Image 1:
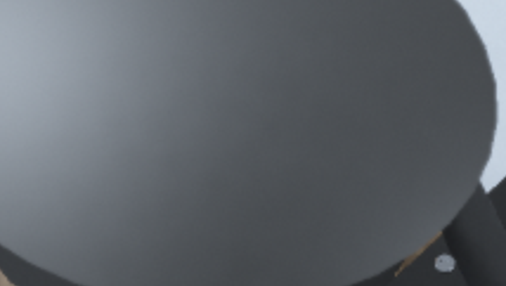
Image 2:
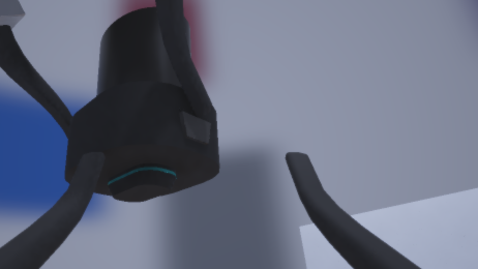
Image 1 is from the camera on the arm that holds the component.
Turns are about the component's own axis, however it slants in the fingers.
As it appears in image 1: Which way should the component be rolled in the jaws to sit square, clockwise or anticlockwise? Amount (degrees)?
Anticlockwise, 5°

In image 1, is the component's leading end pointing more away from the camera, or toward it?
Away
